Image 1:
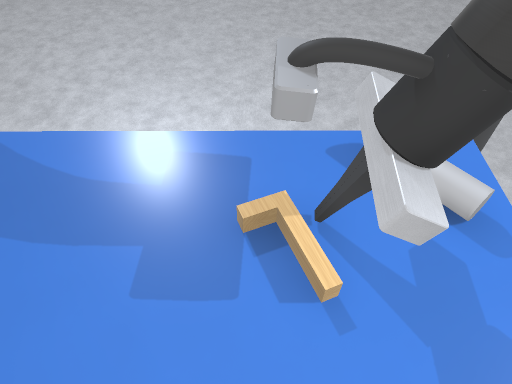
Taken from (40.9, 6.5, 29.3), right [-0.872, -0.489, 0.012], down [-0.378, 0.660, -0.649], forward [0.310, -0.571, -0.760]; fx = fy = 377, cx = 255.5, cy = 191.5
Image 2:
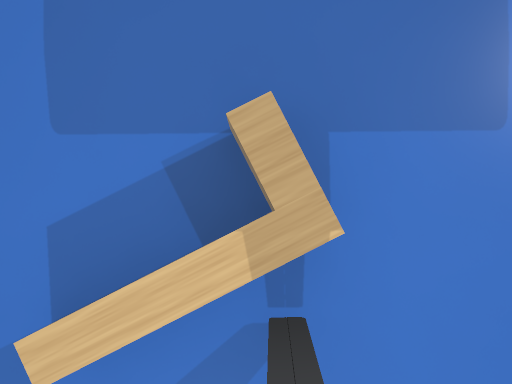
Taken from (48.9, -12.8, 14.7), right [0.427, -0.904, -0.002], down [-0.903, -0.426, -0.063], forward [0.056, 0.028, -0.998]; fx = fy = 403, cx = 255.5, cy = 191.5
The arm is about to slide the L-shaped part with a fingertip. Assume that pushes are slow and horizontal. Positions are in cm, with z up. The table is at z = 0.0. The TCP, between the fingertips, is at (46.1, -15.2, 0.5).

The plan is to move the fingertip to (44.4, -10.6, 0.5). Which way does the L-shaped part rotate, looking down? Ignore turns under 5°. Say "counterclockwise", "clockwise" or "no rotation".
clockwise
